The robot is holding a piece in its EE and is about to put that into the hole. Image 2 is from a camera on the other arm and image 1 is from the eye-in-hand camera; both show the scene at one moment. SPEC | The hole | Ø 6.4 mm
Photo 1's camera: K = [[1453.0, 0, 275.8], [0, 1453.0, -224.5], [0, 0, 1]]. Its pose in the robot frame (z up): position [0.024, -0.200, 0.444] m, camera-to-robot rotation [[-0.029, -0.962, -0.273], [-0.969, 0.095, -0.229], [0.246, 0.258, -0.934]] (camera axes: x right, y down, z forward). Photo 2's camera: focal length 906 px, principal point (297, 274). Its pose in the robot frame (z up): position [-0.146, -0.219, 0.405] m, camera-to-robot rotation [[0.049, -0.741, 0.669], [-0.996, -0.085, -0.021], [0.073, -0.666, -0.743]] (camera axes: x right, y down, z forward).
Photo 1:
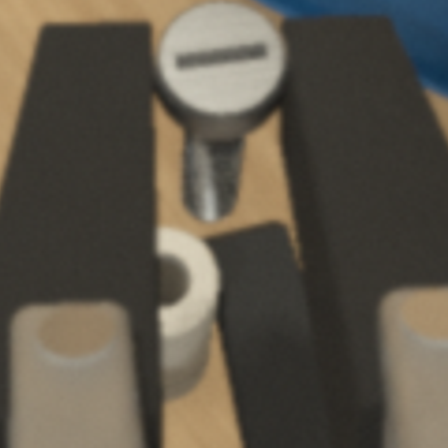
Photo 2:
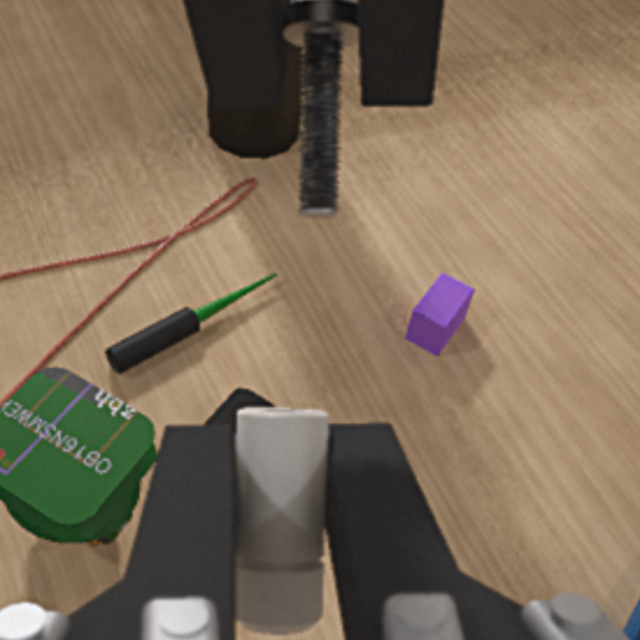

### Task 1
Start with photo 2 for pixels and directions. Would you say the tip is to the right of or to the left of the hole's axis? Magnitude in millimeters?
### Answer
right, 4.1 mm

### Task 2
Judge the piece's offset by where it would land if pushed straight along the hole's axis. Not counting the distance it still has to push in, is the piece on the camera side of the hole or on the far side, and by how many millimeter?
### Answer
On the camera side, 1.5 mm.

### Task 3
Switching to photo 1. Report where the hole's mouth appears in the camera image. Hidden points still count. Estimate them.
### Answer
(163, 280)

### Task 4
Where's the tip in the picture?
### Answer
(209, 195)

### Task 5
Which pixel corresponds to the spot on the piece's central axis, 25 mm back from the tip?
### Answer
(219, 82)

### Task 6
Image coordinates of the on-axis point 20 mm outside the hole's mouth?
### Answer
(165, 214)

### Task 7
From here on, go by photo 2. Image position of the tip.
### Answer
(318, 215)

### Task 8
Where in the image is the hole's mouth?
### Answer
(282, 410)

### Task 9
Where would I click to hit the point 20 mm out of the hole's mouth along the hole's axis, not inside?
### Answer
(287, 267)

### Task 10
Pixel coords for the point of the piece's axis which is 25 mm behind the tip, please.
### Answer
(323, 41)

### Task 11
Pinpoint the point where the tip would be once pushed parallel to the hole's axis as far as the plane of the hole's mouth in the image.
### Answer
(312, 412)

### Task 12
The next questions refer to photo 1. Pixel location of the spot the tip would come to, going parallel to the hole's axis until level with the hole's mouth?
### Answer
(201, 287)
